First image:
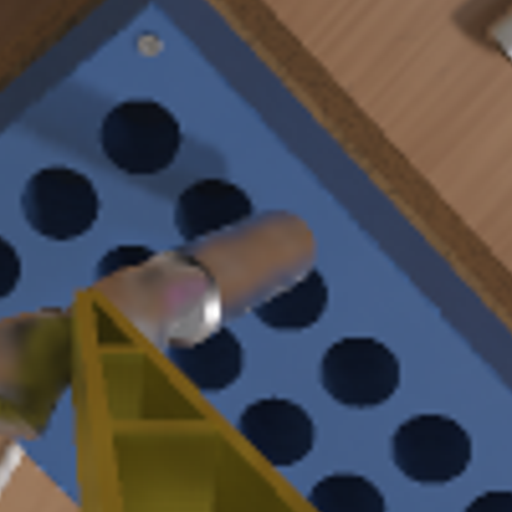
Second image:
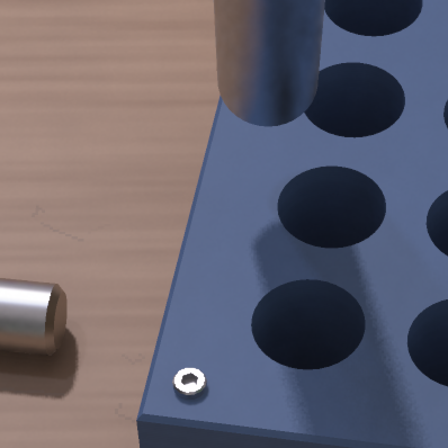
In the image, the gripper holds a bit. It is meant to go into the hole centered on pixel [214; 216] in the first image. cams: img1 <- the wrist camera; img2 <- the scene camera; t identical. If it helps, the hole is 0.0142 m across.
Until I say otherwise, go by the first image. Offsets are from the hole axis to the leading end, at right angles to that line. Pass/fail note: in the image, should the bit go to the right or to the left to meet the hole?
To the left

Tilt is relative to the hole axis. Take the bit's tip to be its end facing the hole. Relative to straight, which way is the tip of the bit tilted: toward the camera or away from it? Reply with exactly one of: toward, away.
away

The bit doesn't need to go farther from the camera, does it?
Yes, it does.

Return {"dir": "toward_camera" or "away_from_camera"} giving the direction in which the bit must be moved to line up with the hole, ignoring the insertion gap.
{"dir": "away_from_camera"}

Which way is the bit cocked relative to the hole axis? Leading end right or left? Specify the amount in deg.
Right, 19 deg

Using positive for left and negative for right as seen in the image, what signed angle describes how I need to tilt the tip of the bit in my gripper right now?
19°
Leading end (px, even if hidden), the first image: (280, 246)
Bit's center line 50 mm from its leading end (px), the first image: (167, 303)
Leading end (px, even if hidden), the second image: (267, 82)
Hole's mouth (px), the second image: (331, 206)
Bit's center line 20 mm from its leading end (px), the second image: (268, 21)
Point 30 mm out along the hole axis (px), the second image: (332, 39)
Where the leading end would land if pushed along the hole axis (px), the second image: (270, 164)
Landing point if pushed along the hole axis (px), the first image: (276, 210)

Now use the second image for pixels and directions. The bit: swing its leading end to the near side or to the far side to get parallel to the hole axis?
Near side

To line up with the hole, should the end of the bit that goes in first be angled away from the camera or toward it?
toward
